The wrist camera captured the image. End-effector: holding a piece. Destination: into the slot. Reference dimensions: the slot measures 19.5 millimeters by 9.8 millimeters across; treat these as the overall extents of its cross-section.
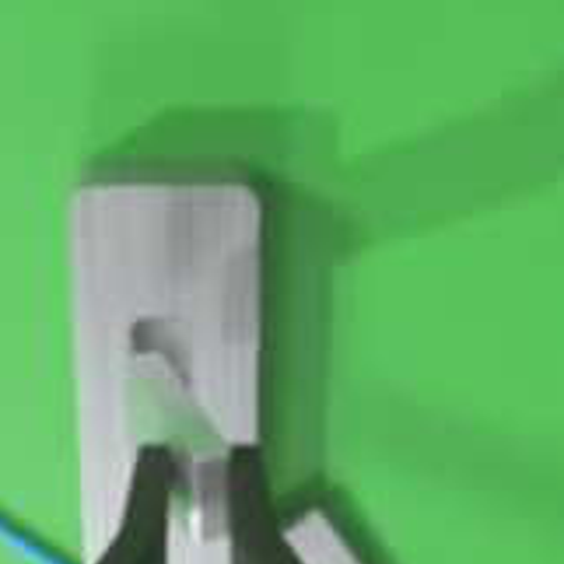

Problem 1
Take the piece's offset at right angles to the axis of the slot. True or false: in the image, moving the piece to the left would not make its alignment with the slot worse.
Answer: False
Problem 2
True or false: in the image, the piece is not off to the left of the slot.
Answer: False
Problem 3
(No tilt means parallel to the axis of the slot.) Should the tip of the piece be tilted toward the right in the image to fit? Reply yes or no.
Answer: yes
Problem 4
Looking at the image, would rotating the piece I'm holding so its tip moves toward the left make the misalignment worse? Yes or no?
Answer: Yes
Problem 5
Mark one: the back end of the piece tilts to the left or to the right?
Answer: right
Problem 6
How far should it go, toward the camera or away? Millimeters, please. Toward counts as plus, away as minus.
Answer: -4.1 mm
